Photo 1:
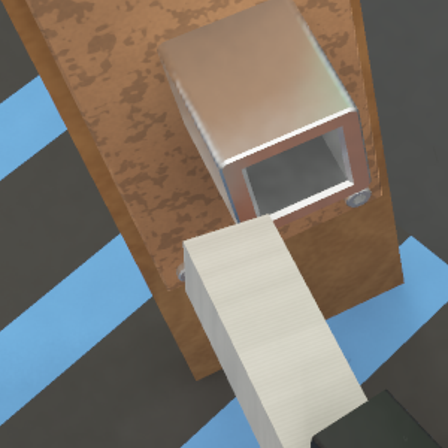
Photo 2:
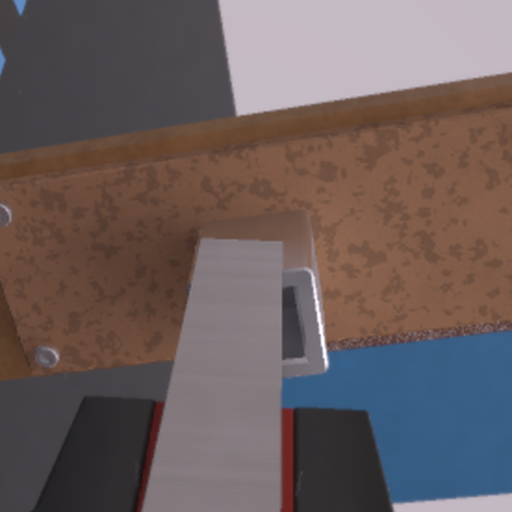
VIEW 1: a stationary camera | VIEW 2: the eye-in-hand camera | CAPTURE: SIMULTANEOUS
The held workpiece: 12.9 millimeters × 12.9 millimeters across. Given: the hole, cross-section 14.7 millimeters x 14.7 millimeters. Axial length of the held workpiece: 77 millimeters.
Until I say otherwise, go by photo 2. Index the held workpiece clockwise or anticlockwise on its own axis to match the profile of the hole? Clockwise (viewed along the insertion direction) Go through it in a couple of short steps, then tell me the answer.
Across its tip, its midline runs from [201, 274] to [280, 277]
Matched to the hole, that would run from [202, 280] to [280, 270]
So it's rolled about 11° clockwise
Answer: anticlockwise

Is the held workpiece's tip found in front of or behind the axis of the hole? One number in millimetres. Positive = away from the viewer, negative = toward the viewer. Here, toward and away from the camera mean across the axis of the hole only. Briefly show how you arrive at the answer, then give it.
Photo 2: tip at [240, 275], hole at [258, 329]
Photo 1: tip at [226, 252], hole at [300, 177]
Let g be the gap along the axis, d the offset away from photo 2's camera, and s the offset to the right in photo 2
s ≈ -3.7 mm
In photo 2 it looks -8.5 mm out along the axis: 0.54 g + 0.84 d + 0.02 s = -8.5
In photo 1 it looks 4.7 mm out along the axis: 0.84 g + 0.2 d - 0.51 s = 4.7
Solving: g = 6.8 mm, d = -14.4 mm
Answer: -14.4

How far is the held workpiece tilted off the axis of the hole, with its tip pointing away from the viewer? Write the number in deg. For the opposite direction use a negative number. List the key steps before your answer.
Tip at [240, 275]
50 mm back along its center line: [217, 501]
If it were straight, that would be at [217, 501]
The difference has a component of 0.0 px toward the viewer
At about 7.11 px/mm, that's 0.0 / 7.11 = 0.0 mm
Its rear end leans asin(0.0 / 50) = 0° that way
Answer: 0

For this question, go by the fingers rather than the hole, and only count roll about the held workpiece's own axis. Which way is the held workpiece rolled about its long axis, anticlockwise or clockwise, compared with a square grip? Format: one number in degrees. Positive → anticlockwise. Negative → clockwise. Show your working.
Across its tip, its midline runs from [201, 274] to [280, 277]
Square in the fingers, that would run from [201, 274] to [280, 277]
So it's rolled about 0°
Answer: 0
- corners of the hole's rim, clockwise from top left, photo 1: [246, 170], [338, 130], [349, 183], [263, 221]
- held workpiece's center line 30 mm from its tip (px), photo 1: [310, 419]
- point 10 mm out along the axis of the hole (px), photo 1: [327, 226]
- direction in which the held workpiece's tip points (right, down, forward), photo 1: [-0.49, -0.76, 0.43]
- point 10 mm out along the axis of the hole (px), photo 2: [256, 362]
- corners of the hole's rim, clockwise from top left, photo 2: [210, 299], [293, 288], [305, 359], [225, 368]
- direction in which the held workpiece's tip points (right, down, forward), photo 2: [0.07, -0.45, 0.89]
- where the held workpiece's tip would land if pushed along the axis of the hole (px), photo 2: [242, 256]
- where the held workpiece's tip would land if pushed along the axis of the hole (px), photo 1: [209, 217]
